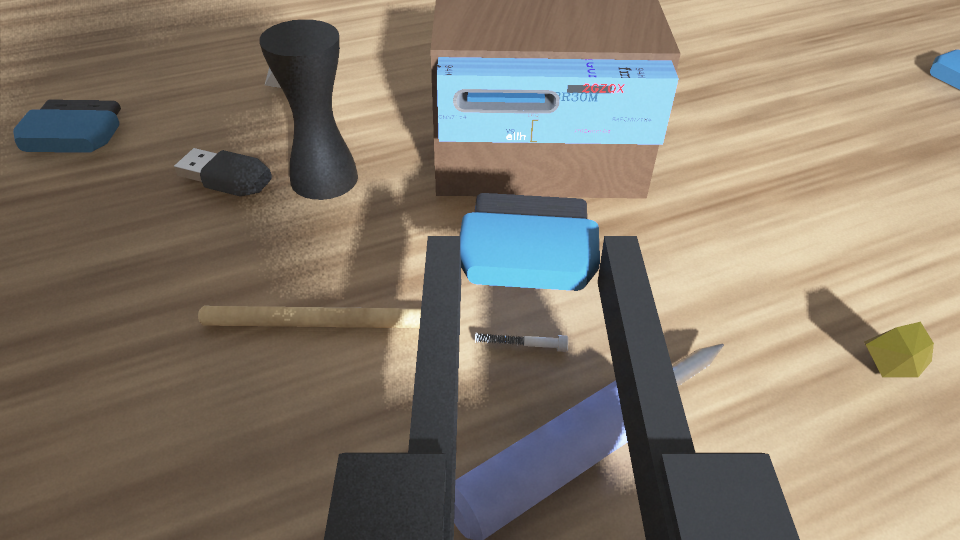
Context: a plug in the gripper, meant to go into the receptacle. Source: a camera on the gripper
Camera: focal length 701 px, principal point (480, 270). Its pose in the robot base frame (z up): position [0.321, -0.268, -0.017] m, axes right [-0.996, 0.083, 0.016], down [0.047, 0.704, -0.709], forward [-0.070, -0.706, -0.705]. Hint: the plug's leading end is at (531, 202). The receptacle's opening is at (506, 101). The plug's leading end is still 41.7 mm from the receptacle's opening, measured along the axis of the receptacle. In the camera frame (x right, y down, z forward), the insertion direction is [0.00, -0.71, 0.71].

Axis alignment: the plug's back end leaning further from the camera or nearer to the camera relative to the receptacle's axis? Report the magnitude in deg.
0 deg

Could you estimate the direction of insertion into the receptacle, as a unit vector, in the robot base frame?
[-0.08, -1.00, 0.00]

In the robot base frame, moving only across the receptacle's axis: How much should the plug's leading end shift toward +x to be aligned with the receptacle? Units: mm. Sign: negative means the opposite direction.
5.7

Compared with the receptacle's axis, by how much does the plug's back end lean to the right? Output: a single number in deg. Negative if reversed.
-5

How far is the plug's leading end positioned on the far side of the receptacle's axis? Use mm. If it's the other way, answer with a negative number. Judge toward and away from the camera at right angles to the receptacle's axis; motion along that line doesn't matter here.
5.5

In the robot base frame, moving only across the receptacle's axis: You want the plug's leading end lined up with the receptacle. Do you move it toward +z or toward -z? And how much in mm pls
+z, 4.9 mm

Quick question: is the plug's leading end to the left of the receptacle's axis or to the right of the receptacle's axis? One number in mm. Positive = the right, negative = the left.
5.2

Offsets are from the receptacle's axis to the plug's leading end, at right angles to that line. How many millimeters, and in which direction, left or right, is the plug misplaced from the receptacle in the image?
5.2 mm, right

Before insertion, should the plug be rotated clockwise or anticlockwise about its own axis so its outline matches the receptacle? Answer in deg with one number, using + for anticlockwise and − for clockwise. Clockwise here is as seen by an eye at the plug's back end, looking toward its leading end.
-1

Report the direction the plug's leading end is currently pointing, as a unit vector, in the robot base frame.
[-0.17, -0.98, 0.02]

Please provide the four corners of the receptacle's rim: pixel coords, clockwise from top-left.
(456, 91), (556, 93), (554, 110), (456, 109)

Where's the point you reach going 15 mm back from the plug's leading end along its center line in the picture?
(528, 241)

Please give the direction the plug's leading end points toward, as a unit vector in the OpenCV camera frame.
[0.09, -0.71, 0.69]

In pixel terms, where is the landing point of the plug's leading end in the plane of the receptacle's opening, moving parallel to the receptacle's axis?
(524, 115)
